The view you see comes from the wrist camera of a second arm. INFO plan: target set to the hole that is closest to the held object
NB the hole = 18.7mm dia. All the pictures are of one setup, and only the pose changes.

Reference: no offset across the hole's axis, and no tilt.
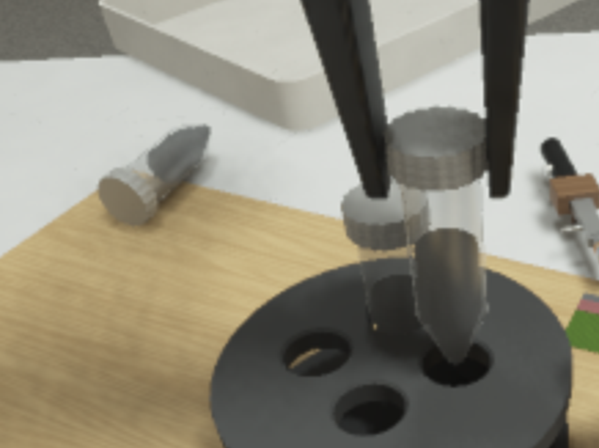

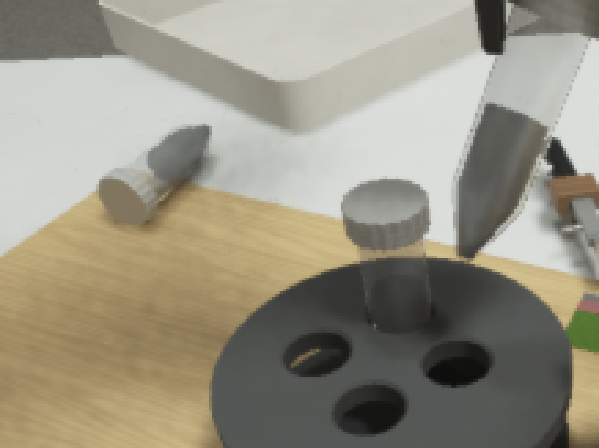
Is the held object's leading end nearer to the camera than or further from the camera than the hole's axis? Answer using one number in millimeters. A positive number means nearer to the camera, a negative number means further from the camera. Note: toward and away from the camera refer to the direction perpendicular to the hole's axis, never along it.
-5.2

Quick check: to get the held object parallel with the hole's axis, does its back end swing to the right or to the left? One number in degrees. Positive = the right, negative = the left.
-24

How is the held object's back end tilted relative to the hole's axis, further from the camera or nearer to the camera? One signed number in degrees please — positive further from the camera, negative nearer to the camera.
14

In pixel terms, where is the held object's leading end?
(464, 258)

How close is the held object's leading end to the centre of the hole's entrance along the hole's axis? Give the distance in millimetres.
28.6 mm
